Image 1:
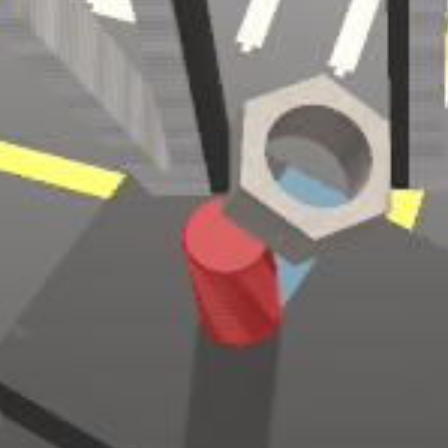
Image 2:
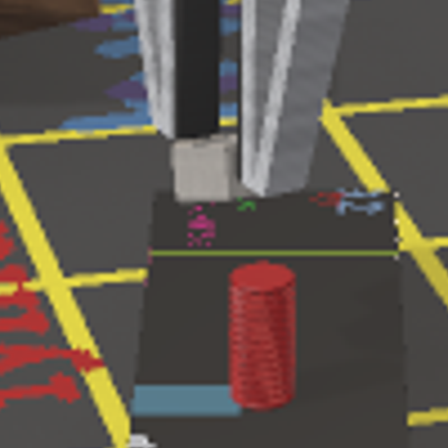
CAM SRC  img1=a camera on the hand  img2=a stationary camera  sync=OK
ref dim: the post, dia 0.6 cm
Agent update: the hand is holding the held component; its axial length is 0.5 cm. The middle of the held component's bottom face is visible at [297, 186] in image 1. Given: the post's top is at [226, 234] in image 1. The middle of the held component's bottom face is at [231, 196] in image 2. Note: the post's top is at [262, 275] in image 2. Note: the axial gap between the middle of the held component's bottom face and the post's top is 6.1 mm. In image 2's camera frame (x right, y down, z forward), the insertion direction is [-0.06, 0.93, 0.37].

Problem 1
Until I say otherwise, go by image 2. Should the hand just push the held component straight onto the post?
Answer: No. Swing the held component's rear end 5 degrees right and 18 degrees closer to the camera, pivoting on its bottom. Move the held component 0.28 cm right and 0.41 cm closer to the camera. Then slide it straight on.
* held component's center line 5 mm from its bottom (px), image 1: [318, 156]
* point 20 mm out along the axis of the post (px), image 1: [198, 78]
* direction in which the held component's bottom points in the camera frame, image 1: [-0.33, 0.33, 0.88]
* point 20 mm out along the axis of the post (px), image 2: [263, 70]
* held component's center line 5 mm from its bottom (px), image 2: [226, 141]
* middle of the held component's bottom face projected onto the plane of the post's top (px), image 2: [231, 257]
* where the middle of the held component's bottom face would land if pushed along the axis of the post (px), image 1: [301, 229]
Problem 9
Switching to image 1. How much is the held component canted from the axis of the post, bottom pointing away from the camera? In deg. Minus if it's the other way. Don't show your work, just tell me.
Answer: 8
